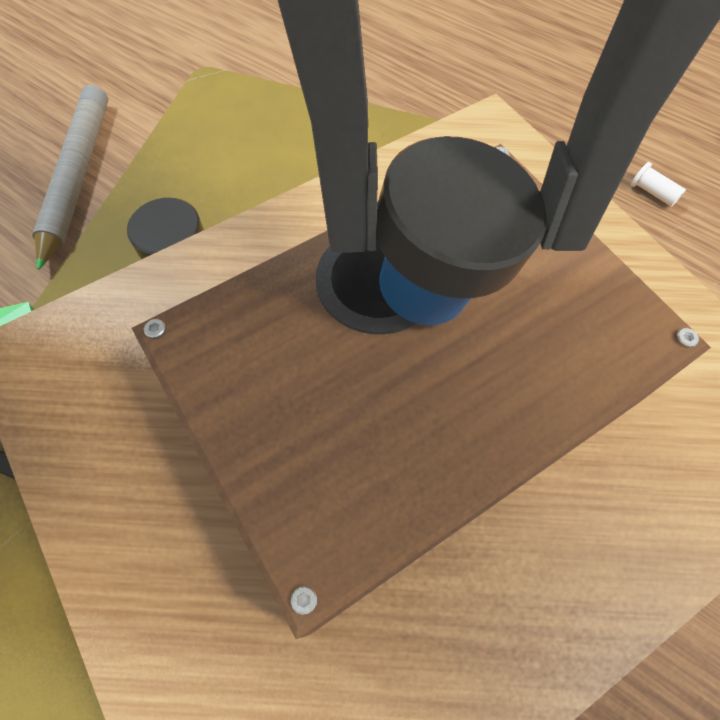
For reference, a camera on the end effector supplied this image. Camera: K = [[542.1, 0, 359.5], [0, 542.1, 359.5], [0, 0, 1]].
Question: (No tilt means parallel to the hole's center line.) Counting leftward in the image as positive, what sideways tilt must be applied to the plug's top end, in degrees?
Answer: 9°
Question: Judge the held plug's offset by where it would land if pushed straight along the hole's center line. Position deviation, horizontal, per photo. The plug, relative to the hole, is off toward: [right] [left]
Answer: Right
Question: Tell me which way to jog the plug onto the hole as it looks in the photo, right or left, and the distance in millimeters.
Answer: Left, 12.8 millimeters
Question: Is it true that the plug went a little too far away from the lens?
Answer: No
